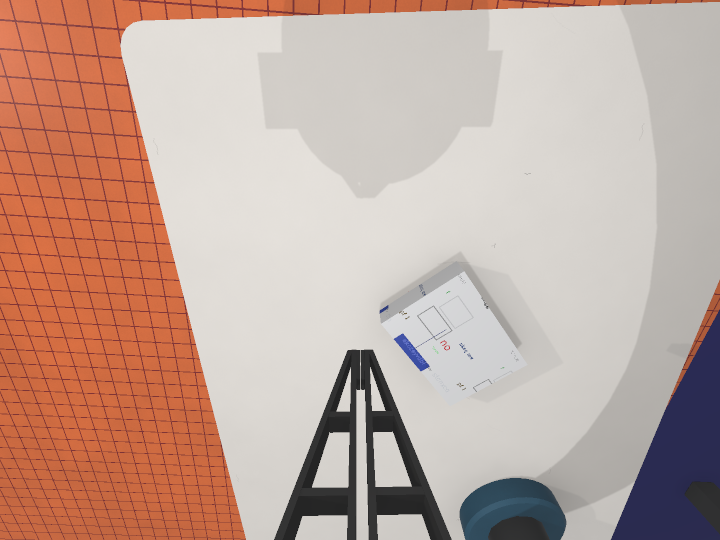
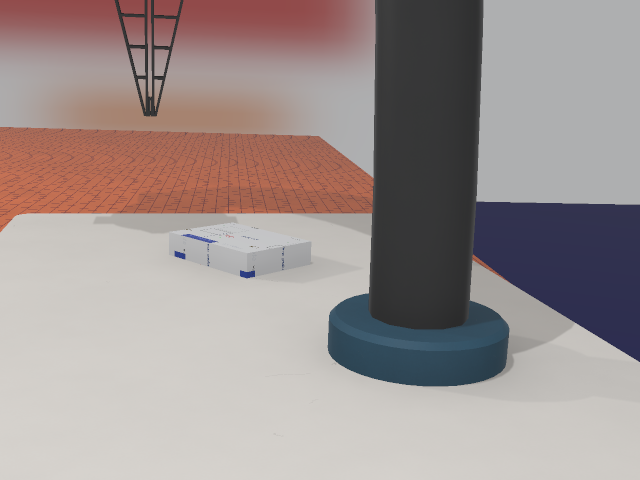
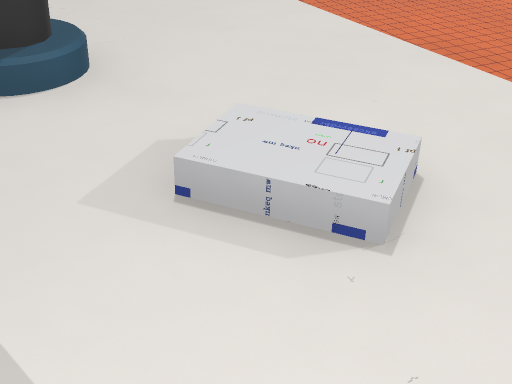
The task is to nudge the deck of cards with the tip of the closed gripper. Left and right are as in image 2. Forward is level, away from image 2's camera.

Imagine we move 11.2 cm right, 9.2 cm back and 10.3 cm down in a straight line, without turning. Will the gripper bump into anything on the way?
Yes
